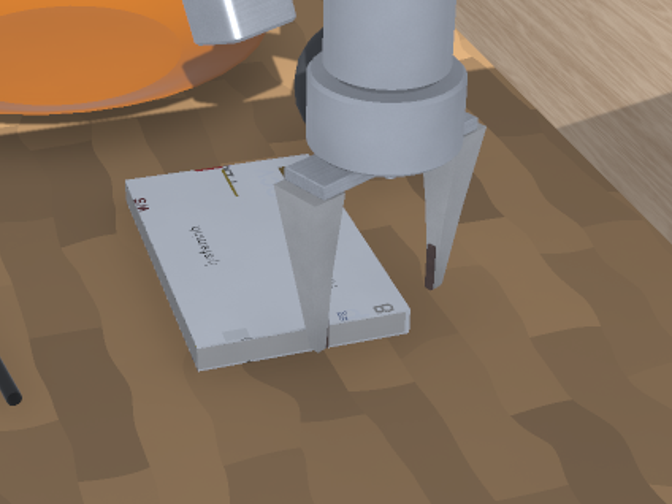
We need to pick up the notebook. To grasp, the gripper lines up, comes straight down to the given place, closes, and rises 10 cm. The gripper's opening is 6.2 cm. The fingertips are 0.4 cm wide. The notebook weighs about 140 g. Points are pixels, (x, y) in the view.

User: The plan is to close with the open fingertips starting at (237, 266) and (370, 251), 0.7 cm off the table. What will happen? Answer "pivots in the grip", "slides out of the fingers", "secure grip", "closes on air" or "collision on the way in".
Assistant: collision on the way in
